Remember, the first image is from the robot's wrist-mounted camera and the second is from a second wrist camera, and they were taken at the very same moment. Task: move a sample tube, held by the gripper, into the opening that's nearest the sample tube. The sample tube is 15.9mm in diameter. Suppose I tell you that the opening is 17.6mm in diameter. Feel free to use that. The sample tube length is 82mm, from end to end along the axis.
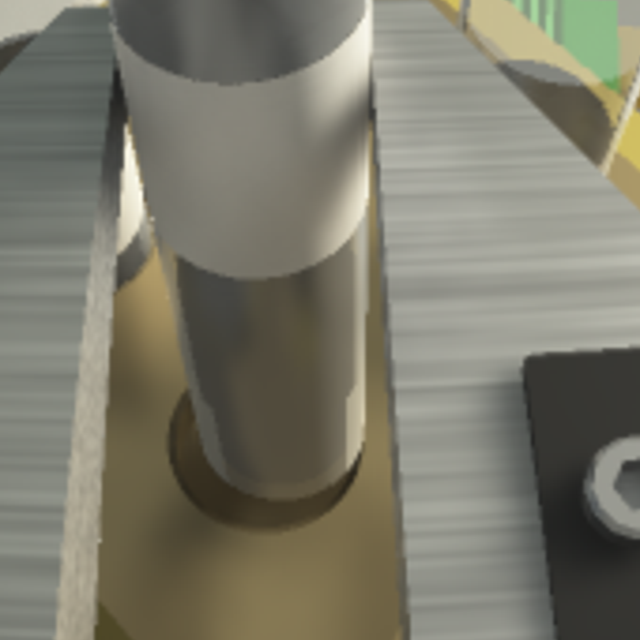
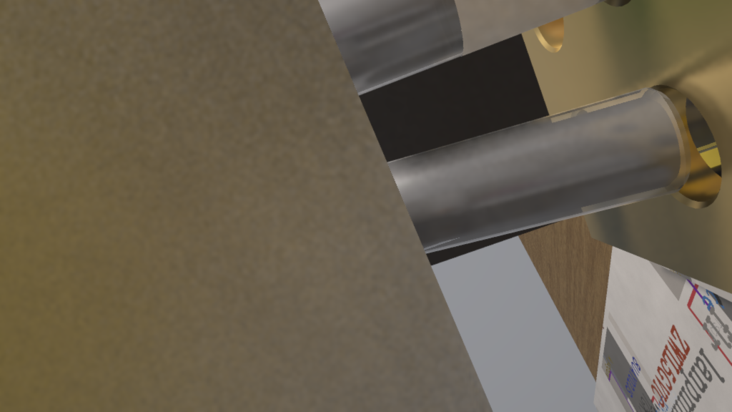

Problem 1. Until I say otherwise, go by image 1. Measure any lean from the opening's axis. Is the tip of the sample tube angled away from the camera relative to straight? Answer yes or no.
no
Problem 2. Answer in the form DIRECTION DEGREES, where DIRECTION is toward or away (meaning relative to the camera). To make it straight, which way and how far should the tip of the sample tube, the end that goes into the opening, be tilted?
away 8
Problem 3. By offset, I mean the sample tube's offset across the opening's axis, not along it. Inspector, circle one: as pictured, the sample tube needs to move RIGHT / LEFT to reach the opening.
Left
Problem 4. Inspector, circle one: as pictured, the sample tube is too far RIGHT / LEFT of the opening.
Right
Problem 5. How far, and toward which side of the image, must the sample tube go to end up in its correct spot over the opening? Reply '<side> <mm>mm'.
left 1.8mm
